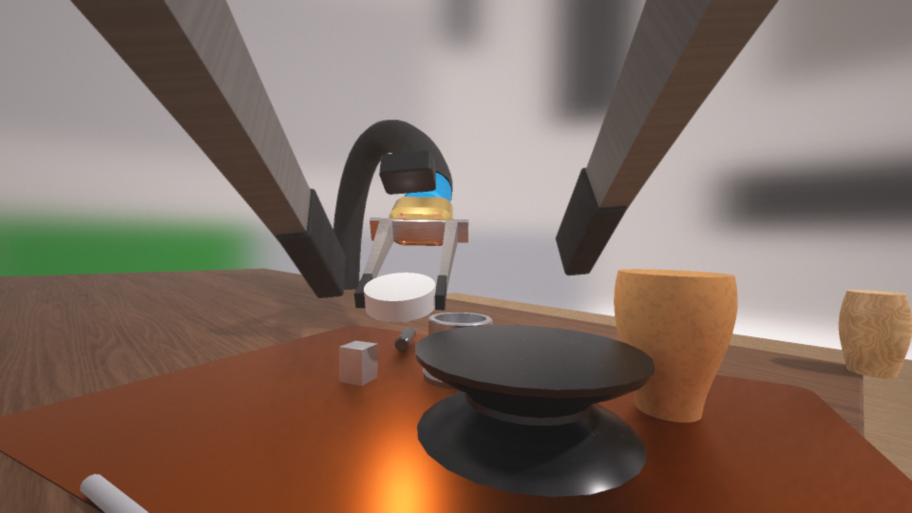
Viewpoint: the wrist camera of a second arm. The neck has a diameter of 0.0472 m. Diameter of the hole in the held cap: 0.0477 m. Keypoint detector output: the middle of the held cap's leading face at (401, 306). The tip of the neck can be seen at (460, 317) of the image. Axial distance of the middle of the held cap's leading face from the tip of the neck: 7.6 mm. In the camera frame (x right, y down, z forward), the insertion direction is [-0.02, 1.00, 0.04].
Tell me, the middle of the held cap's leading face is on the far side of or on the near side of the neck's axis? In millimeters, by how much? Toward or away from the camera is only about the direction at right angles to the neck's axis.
Unclear from this view: probably between 6 mm to the near side and 10 mm to the far side. A closer look or another angle would help.
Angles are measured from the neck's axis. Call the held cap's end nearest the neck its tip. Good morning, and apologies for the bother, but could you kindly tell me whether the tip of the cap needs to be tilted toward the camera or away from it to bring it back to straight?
Toward
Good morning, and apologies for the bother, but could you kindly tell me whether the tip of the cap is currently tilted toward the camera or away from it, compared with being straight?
Away
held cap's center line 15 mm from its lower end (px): (399, 287)
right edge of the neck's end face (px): (490, 318)
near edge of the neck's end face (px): (462, 324)
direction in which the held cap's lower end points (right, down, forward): [0.02, 0.94, 0.33]
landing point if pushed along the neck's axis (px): (401, 316)
